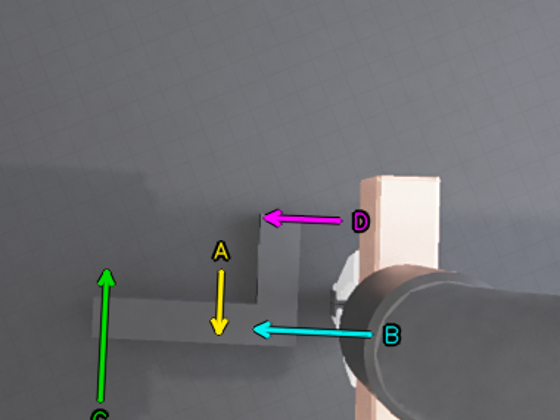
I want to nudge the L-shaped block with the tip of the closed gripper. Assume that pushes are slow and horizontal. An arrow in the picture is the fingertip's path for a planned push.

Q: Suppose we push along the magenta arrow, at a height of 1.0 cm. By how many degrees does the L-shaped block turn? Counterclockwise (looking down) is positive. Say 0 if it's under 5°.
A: 19

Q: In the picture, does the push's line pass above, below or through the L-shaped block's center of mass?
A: Above it

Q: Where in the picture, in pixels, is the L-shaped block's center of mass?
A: (220, 301)

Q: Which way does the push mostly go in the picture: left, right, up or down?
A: left
